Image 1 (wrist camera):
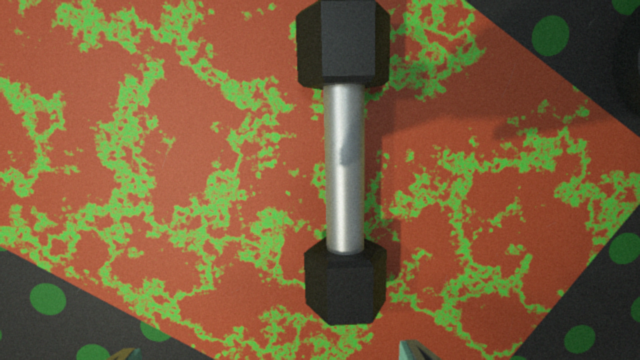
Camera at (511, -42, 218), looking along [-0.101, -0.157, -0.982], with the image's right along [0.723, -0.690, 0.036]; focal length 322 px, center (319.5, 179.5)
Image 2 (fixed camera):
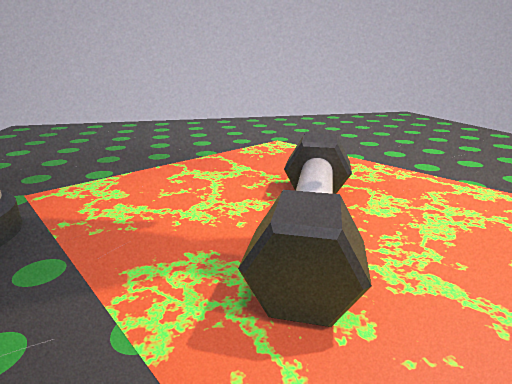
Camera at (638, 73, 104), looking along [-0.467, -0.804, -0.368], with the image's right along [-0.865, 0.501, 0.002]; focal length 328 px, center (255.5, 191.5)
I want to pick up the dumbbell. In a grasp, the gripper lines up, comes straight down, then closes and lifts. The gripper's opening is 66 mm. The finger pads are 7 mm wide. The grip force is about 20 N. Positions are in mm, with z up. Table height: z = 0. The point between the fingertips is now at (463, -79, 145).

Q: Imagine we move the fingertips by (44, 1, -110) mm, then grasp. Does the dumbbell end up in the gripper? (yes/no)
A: no

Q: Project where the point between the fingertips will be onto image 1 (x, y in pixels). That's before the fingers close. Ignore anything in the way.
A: (345, 169)
